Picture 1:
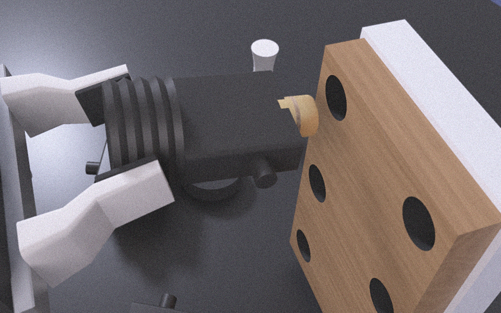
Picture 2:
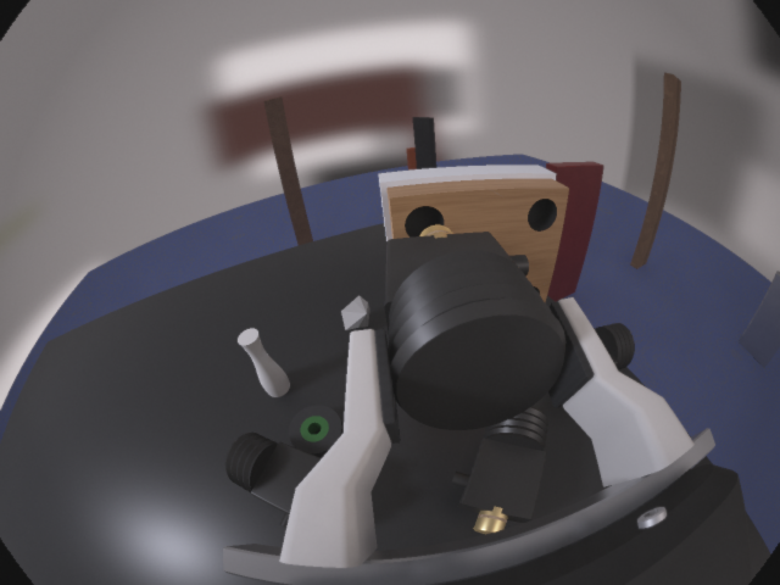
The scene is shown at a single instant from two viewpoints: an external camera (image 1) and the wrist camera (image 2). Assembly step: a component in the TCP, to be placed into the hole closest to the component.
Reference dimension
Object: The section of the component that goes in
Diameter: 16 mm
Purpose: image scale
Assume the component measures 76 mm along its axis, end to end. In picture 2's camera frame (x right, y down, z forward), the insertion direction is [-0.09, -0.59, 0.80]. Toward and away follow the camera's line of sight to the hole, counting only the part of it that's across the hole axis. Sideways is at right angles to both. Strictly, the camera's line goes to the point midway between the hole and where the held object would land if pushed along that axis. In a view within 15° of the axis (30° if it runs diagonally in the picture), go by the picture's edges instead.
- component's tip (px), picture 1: (310, 115)
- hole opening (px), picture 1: (335, 98)
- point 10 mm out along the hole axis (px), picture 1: (312, 103)
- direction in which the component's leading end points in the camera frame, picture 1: [0.95, -0.12, 0.27]
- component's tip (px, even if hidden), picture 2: (436, 242)
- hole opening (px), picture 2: (424, 224)
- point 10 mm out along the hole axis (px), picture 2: (429, 234)
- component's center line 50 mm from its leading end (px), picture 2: (461, 311)
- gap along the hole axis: 11.5 mm
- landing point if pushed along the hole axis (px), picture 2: (431, 230)
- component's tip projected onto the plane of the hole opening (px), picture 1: (337, 109)
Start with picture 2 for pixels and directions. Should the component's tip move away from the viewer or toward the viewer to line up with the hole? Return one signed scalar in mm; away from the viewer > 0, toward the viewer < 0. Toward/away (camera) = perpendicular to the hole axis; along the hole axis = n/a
-4.2
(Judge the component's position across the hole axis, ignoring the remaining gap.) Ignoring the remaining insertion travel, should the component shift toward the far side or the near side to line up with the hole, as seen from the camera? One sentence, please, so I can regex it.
It should shift toward the near side.
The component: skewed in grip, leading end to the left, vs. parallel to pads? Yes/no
no
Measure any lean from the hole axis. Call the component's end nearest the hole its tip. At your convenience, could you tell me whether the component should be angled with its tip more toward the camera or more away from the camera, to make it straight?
Toward
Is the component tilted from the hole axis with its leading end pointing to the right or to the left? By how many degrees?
right, 2°
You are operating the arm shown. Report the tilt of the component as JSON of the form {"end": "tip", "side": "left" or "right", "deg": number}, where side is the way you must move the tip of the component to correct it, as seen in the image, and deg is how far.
{"end": "tip", "side": "left", "deg": 2}
